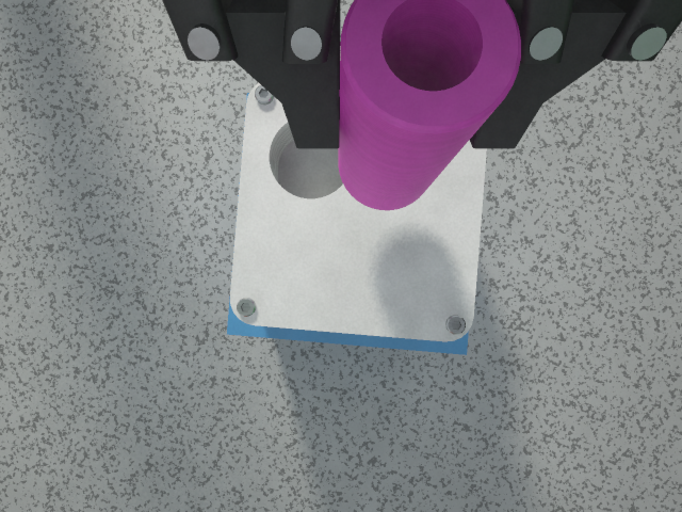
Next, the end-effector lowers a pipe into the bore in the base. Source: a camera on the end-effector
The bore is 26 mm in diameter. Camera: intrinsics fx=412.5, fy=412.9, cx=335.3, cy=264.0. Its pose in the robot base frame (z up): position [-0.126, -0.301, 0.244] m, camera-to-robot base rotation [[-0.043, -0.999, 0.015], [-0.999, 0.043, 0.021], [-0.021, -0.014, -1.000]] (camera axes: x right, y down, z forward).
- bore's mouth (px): (311, 156)
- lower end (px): (386, 163)
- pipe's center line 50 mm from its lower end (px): (429, 49)
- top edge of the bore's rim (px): (311, 114)
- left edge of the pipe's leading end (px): (338, 163)
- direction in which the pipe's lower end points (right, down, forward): [0.00, 0.08, 1.00]
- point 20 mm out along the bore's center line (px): (304, 135)
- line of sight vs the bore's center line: 16°
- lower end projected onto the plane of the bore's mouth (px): (380, 178)
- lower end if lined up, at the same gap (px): (305, 137)
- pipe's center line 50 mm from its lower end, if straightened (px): (421, 71)

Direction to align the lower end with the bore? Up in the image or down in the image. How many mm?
up, 7 mm

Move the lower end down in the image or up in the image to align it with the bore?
up

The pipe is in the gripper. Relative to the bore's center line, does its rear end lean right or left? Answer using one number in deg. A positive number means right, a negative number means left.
1

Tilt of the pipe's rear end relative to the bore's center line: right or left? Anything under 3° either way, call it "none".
none

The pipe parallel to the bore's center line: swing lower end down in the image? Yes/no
no

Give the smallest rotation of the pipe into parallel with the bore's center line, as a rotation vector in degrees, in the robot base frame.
[-1, -3, 0]

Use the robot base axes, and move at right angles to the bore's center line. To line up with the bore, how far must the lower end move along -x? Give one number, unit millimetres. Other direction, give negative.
-8

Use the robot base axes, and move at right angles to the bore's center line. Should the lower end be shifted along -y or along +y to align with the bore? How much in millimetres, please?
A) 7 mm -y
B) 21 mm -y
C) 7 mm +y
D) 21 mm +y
D

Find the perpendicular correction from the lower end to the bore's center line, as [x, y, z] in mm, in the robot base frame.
[7.8, 20.9, 0.0]
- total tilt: 4°
